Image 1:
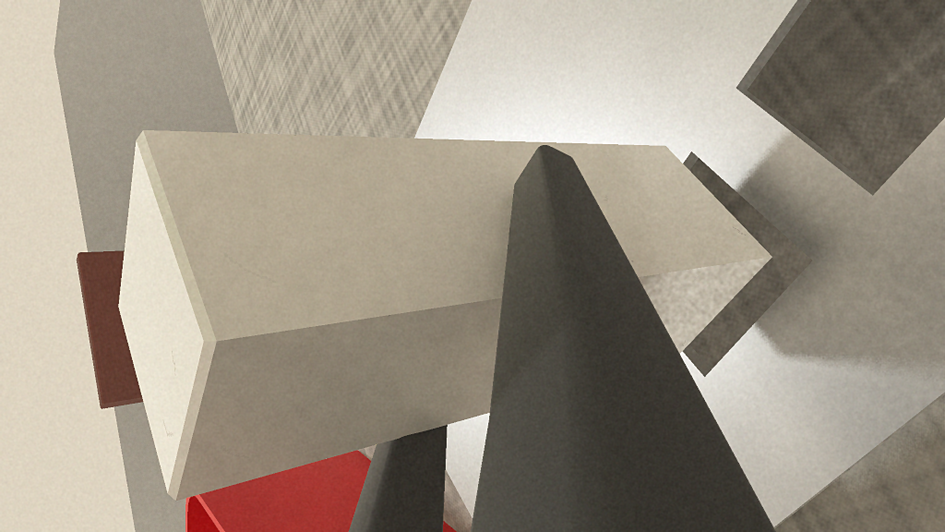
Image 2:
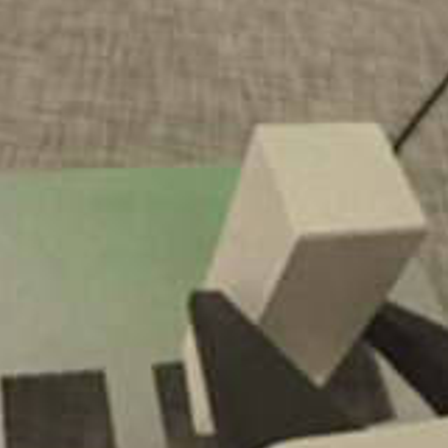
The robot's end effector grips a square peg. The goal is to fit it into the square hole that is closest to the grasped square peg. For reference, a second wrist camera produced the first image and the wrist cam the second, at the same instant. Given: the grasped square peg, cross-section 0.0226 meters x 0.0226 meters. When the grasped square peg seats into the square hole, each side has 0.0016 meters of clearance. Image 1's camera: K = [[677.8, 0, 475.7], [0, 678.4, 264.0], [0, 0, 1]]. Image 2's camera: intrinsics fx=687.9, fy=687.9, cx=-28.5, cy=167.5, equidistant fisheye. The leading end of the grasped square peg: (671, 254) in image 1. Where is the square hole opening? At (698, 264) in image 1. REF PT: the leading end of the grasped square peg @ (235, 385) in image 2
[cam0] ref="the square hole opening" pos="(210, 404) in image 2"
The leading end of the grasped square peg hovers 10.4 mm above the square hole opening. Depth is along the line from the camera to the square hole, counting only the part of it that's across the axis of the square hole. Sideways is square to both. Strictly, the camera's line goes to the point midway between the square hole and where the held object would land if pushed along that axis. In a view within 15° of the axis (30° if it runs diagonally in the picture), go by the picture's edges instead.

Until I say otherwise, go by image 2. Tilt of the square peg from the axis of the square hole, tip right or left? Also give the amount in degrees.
2° right
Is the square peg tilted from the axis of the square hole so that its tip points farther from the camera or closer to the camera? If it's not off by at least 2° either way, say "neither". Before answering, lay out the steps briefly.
If it were straight, the square peg would be seen about 31° from end-on
It's seen about 30° from end-on
Its back end leans 31 - 30 = 1° closer to the camera, so its tip points farther from the camera
Final answer: neither
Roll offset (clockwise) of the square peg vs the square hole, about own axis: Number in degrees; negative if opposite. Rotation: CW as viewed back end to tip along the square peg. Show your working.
Across its tip, its midline runs from (191, 389) to (278, 381)
Matched to the square hole, that would run from (191, 392) to (277, 378)
So it's rolled about 3° clockwise
Final answer: 3
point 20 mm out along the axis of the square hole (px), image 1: (617, 272)
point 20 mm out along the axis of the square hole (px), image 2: (234, 366)
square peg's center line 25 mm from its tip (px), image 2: (265, 331)
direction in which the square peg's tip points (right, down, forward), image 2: [0.07, 0.69, 0.72]
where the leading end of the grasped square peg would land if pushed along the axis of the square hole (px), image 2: (223, 404)
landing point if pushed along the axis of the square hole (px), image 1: (711, 251)
